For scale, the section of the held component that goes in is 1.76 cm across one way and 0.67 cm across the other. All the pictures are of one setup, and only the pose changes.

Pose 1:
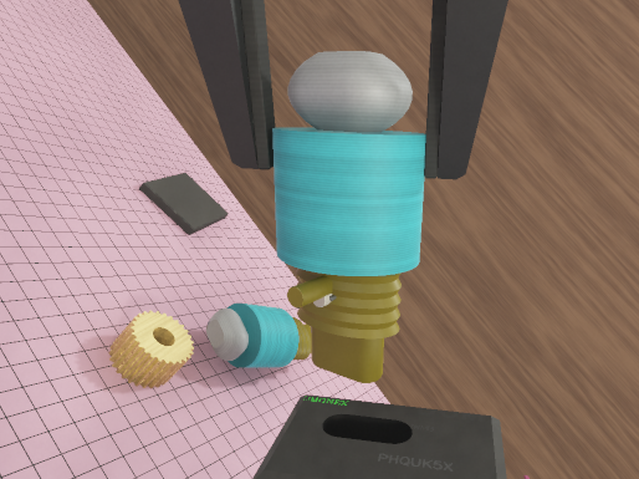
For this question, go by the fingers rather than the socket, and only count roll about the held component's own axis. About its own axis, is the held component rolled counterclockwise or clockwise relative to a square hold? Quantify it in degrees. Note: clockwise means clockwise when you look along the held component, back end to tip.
clockwise, 24.0 deg
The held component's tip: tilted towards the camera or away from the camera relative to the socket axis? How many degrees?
0.0 deg
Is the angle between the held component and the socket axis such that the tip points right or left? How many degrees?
0.0 deg
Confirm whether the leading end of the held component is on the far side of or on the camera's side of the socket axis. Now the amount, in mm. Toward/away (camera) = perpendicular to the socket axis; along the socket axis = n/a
far side, 6 mm
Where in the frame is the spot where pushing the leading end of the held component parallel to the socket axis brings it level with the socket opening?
(345, 412)

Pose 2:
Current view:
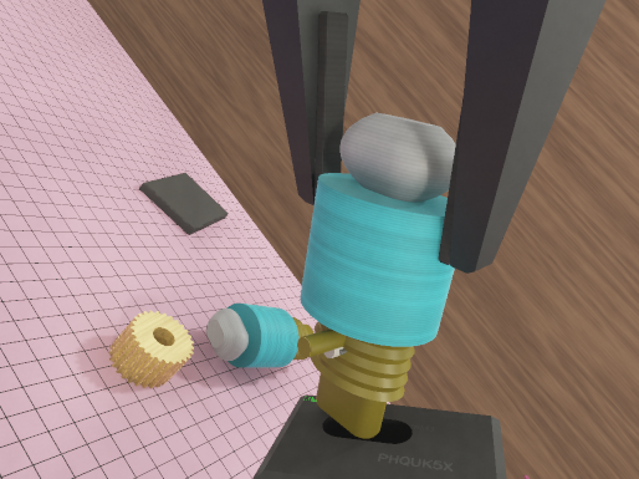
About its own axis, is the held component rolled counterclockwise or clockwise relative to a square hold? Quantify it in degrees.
clockwise, 0.4 deg
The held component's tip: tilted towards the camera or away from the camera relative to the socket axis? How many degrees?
away, 2.3 deg
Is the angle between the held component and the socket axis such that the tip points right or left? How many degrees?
left, 9.3 deg
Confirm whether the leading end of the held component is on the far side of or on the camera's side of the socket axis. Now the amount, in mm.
far side, 3 mm
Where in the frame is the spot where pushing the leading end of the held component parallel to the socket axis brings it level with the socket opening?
(346, 421)

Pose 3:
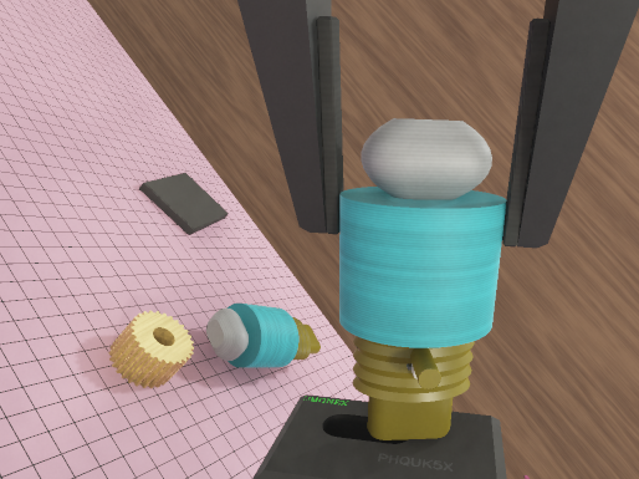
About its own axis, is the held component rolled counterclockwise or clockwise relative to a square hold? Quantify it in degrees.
counterclockwise, 14.9 deg
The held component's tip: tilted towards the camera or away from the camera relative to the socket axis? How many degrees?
0.0 deg
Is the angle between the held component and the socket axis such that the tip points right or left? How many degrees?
0.0 deg
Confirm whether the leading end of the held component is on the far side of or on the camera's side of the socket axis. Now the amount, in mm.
camera's side, 1 mm
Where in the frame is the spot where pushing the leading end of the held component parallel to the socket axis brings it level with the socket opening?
(408, 432)

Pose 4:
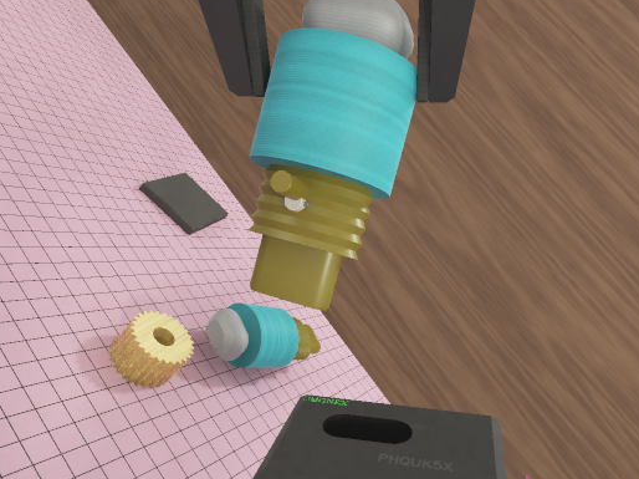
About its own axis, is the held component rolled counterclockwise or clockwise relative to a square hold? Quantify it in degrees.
clockwise, 6.5 deg
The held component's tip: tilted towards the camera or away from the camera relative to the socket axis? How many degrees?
towards, 15.6 deg
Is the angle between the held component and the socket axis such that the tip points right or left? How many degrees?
left, 14.8 deg
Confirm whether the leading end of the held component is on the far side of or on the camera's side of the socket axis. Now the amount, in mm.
far side, 6 mm
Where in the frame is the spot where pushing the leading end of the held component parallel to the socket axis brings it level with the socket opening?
(291, 413)

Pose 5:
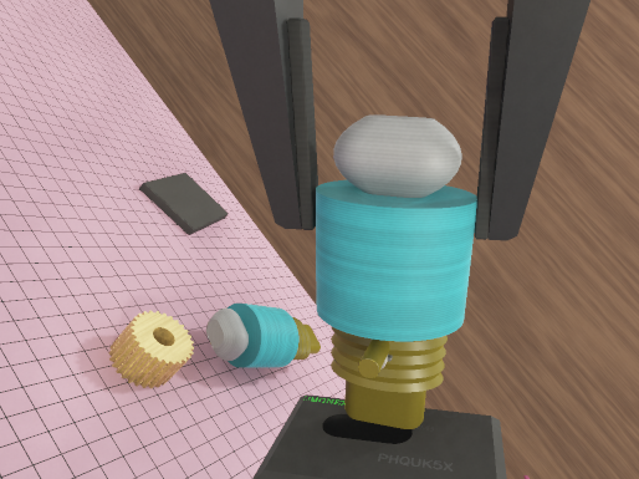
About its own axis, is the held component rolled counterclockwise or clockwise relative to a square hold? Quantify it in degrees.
clockwise, 4.9 deg
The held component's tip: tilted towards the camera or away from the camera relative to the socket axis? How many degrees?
away, 2.9 deg
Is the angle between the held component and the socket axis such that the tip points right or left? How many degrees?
left, 0.6 deg
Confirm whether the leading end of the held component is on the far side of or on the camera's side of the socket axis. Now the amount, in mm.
far side, 3 mm
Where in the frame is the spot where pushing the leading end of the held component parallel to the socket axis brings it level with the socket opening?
(383, 419)

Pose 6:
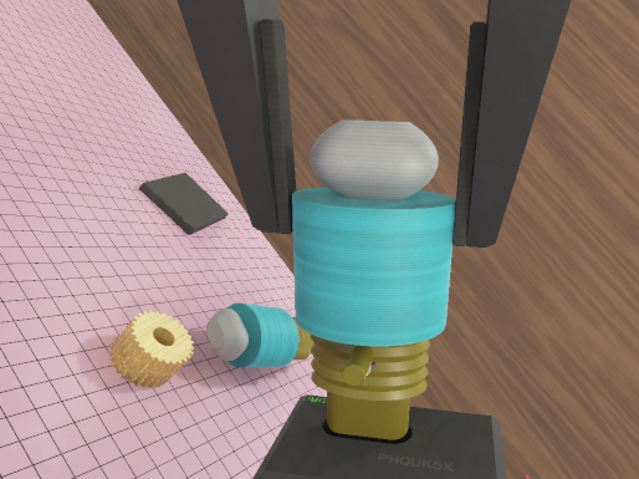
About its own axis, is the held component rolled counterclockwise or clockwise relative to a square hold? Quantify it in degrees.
0.0 deg
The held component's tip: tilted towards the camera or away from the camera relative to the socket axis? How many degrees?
0.0 deg
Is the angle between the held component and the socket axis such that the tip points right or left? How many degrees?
0.0 deg
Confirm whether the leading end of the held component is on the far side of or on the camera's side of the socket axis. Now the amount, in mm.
0 mm
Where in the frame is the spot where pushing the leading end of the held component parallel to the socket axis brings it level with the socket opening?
(367, 428)

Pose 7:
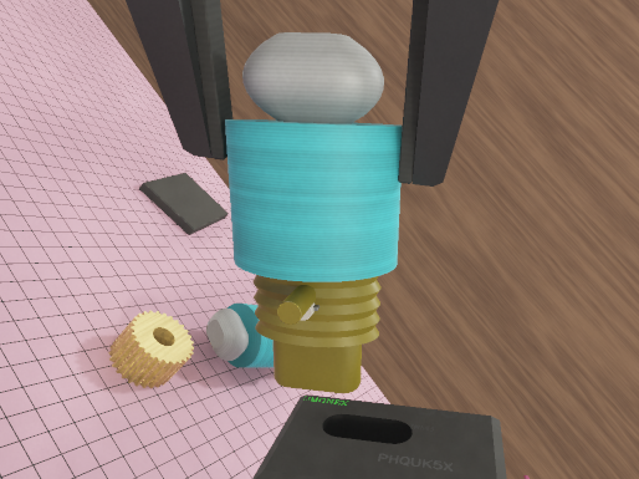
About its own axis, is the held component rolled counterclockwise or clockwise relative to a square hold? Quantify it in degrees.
clockwise, 0.2 deg
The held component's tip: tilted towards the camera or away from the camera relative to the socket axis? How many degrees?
0.0 deg
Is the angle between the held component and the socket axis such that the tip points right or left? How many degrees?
0.0 deg
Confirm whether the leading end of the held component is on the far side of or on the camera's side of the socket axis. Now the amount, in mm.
camera's side, 2 mm
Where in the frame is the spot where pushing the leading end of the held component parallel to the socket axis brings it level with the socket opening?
(317, 435)

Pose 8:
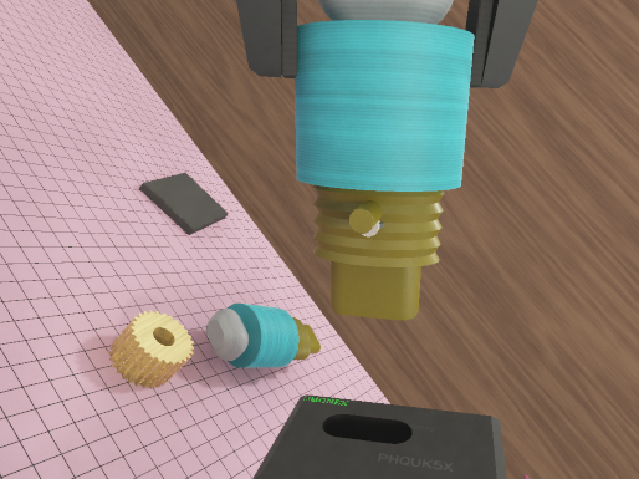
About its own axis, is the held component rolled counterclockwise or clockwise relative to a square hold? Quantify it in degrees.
clockwise, 22.6 deg
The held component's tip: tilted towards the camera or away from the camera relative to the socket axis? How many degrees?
towards, 0.2 deg
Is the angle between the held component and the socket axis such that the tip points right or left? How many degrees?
left, 0.2 deg
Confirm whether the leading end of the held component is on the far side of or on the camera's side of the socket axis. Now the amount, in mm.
0 mm
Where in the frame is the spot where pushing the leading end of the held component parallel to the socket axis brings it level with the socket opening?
(370, 427)
